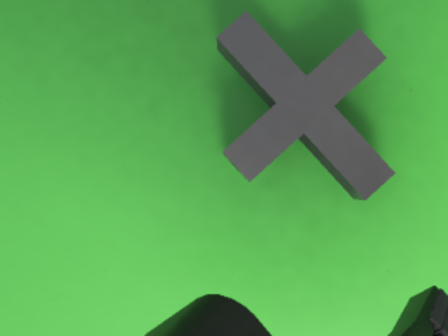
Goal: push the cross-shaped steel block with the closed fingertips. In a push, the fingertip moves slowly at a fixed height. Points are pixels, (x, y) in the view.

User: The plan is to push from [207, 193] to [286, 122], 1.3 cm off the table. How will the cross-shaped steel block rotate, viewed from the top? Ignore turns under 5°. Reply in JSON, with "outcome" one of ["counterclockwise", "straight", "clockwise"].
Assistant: {"outcome": "straight"}
